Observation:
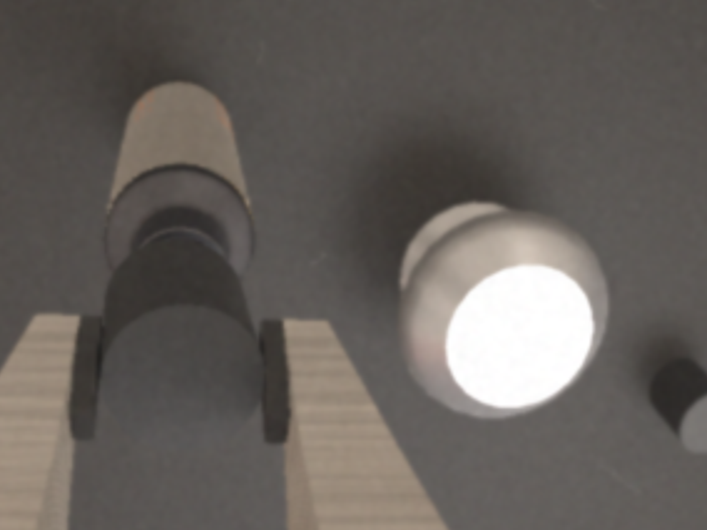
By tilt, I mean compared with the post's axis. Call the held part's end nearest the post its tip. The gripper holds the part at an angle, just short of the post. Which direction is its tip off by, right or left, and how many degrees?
Left, 3 degrees
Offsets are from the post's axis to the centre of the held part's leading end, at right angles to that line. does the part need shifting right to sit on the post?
yes
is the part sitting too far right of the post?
no
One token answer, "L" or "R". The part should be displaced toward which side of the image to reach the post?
R
